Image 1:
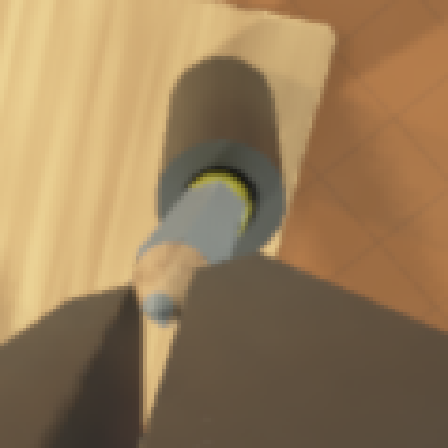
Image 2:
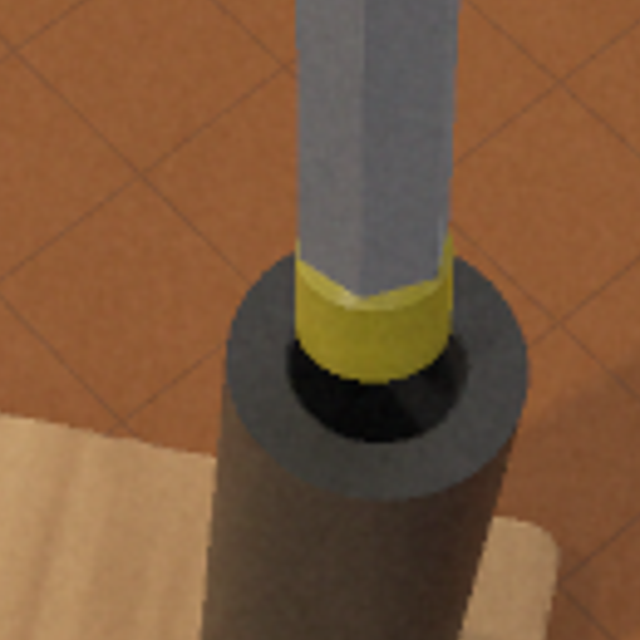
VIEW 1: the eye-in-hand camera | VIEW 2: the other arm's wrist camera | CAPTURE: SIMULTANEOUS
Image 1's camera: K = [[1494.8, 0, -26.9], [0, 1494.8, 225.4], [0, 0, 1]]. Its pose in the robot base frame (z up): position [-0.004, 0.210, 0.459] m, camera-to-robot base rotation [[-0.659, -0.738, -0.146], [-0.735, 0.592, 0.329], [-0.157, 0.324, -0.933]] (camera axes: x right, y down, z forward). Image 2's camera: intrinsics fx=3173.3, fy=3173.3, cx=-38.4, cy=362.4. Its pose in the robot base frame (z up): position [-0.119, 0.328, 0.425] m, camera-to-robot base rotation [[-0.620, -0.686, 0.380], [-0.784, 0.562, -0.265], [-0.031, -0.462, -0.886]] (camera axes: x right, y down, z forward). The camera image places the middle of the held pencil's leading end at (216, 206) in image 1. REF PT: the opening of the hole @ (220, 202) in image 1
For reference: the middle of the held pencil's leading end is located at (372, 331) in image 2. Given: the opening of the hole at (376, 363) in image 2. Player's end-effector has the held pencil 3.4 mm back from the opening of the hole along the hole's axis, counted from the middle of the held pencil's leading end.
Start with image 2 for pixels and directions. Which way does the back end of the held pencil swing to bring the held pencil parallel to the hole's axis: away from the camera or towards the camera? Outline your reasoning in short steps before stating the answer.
If it were straight, the held pencil would be seen about 29° from end-on
It's seen about 40° from end-on
Its back end leans 40 - 29 = 11° away from the camera, so its leading end points towards the camera
Final answer: Towards

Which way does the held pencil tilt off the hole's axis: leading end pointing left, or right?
Right

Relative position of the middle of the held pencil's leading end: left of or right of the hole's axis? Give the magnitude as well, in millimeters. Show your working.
Leading end at (372, 331), hole at (376, 363)
Gap along the axis ≈ 3.4 mm
Pushed straight in, it lands at (368, 356)
Its miss has a component of 9.6 px left
Scale that way ≈ 15.74 px/mm
Offset = 9.6 / 15.74 = 0.6 mm
Final answer: 0.6 mm left

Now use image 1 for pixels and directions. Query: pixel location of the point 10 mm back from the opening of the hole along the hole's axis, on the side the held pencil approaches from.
(220, 224)

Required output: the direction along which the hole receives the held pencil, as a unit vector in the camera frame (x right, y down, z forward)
[0.16, -0.32, 0.93]

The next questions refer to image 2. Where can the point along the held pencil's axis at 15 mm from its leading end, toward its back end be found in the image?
(375, 170)

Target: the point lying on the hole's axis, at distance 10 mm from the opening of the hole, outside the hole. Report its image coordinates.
(390, 287)

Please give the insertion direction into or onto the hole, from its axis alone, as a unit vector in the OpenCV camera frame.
[0.03, 0.46, 0.89]

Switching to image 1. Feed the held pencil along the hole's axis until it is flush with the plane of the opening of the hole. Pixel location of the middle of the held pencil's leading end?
(216, 199)

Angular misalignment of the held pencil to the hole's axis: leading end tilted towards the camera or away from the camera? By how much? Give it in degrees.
12° away
